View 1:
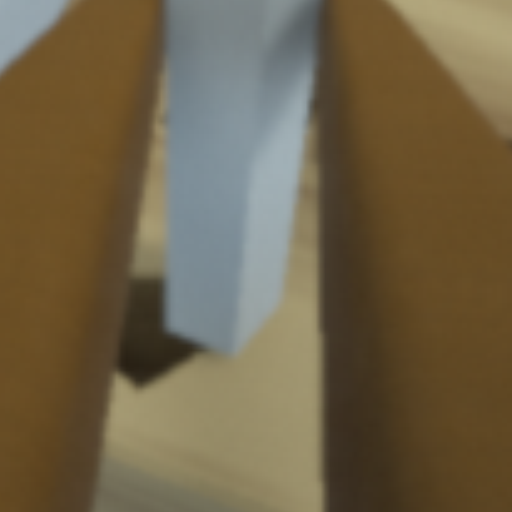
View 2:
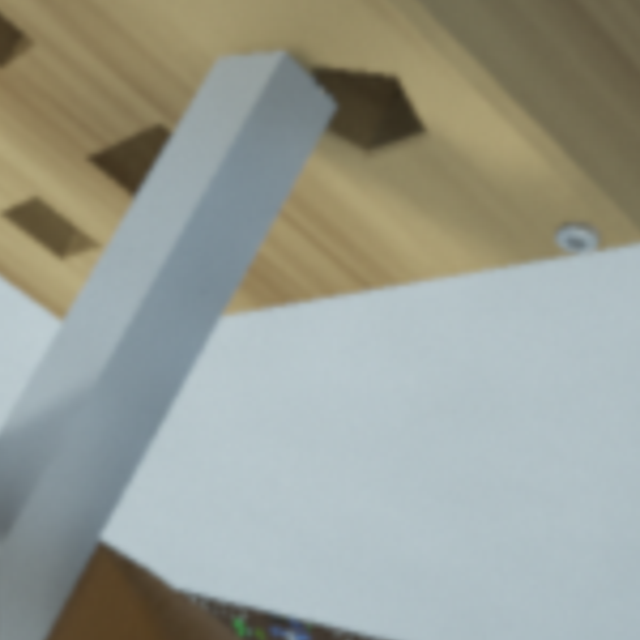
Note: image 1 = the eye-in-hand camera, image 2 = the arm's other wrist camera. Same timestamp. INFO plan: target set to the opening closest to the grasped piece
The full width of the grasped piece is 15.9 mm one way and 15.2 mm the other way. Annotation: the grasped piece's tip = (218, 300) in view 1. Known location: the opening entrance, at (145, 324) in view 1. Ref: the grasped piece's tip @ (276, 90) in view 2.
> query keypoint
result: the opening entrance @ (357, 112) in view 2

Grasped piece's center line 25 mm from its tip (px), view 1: (224, 208)
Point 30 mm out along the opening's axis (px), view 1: (131, 215)
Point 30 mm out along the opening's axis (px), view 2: (260, 314)
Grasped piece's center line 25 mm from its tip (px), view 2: (186, 248)
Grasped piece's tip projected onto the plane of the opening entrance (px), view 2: (277, 87)
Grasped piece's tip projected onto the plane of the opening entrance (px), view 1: (218, 301)
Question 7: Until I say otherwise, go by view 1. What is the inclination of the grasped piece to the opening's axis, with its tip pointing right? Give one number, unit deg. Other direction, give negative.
-2.4
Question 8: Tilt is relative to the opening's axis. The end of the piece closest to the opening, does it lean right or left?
It leans left.
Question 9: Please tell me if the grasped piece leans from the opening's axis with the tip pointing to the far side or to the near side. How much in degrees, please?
Near side, 0.3 degrees
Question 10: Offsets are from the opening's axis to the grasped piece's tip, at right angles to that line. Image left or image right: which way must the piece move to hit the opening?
Image left
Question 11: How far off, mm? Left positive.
-10.2 mm
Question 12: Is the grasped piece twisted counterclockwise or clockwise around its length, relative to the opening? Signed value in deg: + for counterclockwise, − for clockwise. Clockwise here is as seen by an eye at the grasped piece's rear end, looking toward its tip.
17.2
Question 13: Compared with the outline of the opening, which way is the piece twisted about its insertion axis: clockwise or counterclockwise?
It's twisted counterclockwise.
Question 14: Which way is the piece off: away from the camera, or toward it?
away
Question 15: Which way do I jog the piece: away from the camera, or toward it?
toward
